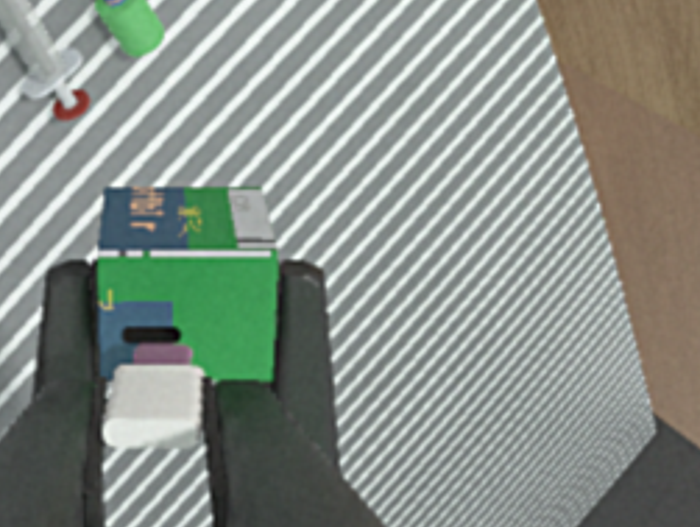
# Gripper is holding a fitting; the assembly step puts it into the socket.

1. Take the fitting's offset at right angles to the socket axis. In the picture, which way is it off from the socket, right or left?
right
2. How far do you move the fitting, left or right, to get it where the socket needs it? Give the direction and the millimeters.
2.0 mm left
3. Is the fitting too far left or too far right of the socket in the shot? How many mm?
Right, 2.0 mm
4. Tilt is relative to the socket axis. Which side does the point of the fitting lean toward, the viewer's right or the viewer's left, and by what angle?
The viewer's right, 3.5°
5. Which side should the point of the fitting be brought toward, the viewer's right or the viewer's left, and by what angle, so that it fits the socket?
The viewer's left, 3.5°
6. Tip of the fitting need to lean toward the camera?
Yes
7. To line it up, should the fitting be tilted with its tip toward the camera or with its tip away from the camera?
Tilt it 8.9° with its tip toward the camera.
